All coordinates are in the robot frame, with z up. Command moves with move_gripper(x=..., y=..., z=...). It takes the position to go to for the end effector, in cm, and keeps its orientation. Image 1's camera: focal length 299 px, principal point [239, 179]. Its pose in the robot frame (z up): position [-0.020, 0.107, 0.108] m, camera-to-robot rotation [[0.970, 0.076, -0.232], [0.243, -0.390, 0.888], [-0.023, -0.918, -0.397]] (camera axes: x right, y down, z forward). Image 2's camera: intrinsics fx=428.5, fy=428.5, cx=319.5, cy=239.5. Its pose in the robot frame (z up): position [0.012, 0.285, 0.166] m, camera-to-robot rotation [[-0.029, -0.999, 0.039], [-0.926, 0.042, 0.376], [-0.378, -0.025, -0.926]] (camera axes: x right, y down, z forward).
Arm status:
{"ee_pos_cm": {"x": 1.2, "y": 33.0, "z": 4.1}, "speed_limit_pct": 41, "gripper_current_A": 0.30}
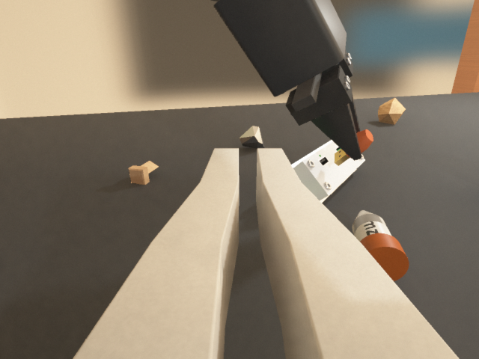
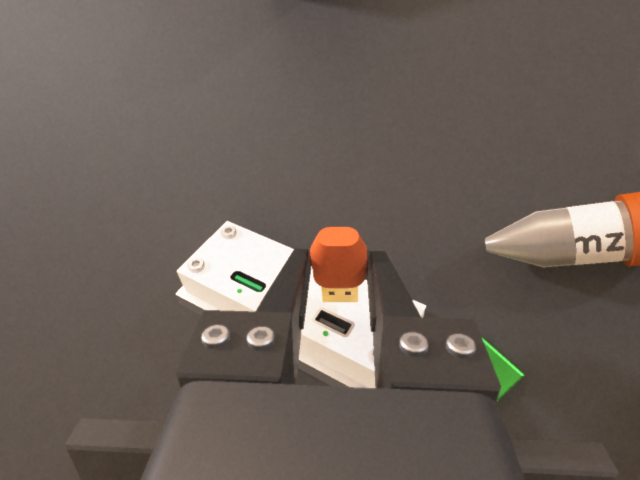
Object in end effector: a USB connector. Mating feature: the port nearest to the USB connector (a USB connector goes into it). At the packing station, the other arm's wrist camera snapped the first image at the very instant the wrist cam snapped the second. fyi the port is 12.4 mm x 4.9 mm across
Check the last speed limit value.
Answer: 41%

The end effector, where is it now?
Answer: {"x": 1.2, "y": 33.0, "z": 4.1}

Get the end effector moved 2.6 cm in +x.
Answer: move_gripper(x=3.8, y=33.0, z=4.1)
